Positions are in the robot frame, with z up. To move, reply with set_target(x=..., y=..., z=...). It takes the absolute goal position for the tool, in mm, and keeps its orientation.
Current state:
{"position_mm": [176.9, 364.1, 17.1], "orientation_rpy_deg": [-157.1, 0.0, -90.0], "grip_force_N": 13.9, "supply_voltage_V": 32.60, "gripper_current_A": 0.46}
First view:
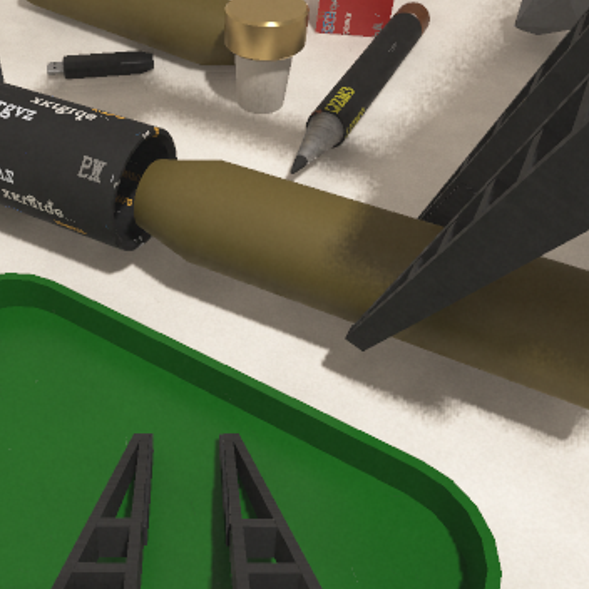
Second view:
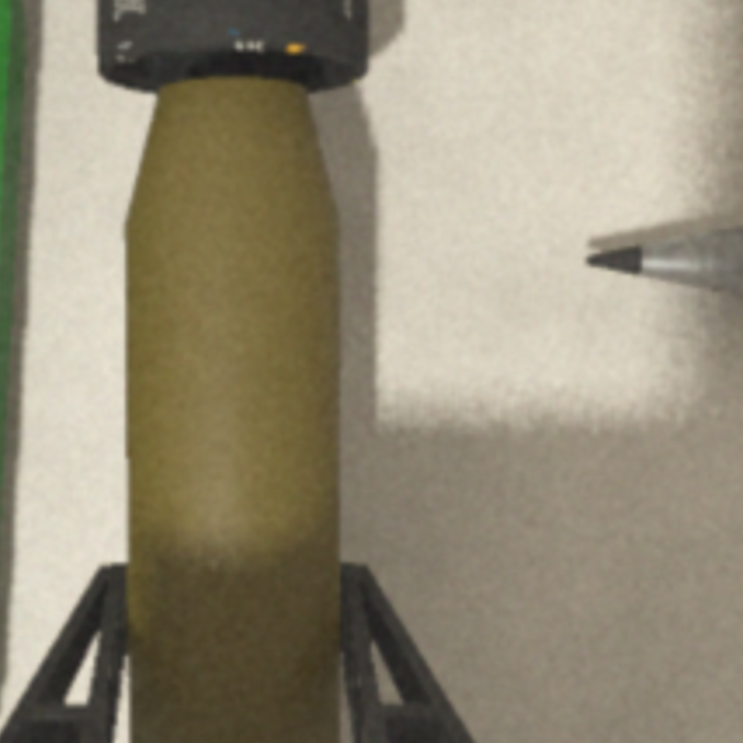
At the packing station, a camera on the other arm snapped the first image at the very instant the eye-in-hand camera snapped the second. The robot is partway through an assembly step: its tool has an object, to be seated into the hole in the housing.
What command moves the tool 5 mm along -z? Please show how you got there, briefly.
Now at [176.9, 364.1, 17.1]
Move by [0.0, 0.0, -5.0]
x: 176.9 + 0.0 = 176.9
y: 364.1 + 0.0 = 364.1
z: 17.1 - 5.0 = 12.1
=> set_target(x=176.9, y=364.1, z=12.1)
